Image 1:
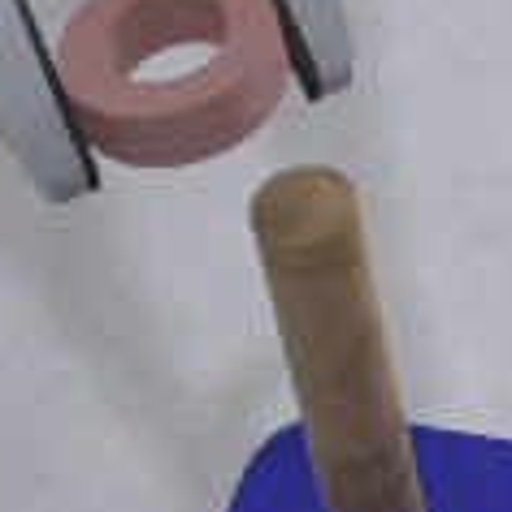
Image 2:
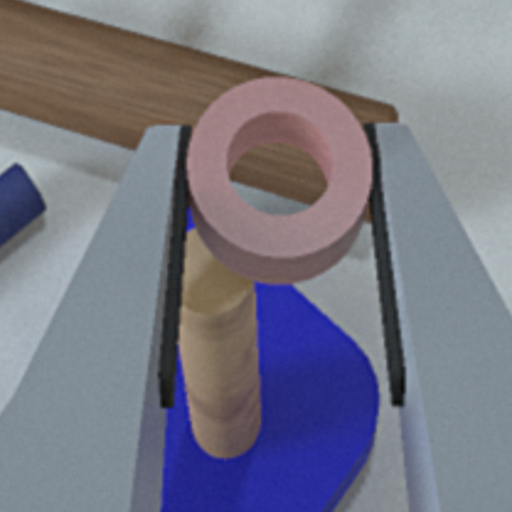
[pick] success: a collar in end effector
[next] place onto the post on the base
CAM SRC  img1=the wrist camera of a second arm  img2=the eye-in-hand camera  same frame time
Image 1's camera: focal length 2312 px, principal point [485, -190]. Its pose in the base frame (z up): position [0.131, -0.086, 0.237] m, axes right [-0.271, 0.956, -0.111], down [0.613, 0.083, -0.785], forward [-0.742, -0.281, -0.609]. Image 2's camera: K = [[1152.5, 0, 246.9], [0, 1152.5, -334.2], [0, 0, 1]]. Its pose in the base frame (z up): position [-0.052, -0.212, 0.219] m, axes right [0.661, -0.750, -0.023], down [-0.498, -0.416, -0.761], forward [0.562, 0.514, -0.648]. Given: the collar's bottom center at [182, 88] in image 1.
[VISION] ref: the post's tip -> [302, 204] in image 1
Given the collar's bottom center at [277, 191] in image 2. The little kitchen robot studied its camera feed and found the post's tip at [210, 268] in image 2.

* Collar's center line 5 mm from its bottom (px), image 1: [170, 51]
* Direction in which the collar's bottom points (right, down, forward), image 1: [0.15, 0.77, 0.62]
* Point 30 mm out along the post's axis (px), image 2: [199, 152]
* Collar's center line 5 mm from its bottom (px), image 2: [279, 170]
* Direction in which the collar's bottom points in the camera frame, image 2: [-0.02, 0.76, 0.64]
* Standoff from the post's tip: 20.9 mm
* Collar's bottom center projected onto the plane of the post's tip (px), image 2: [278, 268]
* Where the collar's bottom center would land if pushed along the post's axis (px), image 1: [223, 237]
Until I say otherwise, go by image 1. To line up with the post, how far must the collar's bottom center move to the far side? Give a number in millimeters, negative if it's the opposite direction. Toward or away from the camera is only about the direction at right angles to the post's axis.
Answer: 1.4
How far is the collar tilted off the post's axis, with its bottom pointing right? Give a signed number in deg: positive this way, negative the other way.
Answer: 2
